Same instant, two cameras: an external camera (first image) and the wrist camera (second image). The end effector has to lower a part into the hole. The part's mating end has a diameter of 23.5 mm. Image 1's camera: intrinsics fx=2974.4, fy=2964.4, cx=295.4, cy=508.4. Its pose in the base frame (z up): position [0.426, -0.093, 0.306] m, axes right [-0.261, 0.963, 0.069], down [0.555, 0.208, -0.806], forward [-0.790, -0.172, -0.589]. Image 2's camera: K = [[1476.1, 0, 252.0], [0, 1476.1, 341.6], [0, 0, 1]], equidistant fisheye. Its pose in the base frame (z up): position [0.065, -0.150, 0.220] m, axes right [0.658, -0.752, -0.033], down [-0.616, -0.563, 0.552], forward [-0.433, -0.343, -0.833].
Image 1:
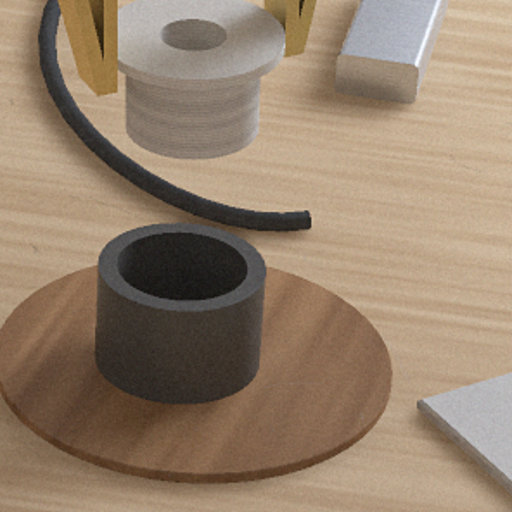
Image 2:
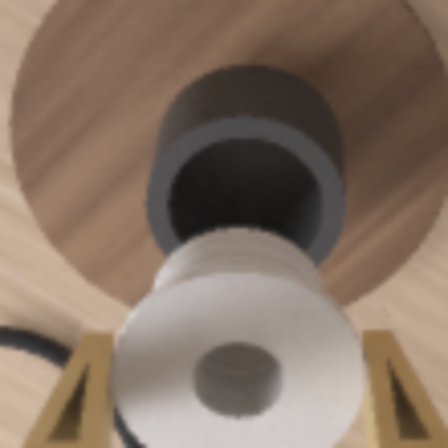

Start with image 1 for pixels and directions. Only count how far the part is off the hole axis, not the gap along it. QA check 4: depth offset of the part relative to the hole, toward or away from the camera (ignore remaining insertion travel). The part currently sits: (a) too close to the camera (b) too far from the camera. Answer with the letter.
a
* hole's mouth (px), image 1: (182, 266)
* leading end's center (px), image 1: (192, 126)
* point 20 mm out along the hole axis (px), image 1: (187, 170)
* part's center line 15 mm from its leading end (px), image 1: (193, 50)
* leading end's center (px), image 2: (238, 304)
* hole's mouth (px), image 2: (245, 208)
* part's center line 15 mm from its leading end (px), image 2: (238, 367)
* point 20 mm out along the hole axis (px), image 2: (240, 275)
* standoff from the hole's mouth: 29.6 mm
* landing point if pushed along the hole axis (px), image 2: (246, 201)
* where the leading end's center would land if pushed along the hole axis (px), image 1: (184, 269)
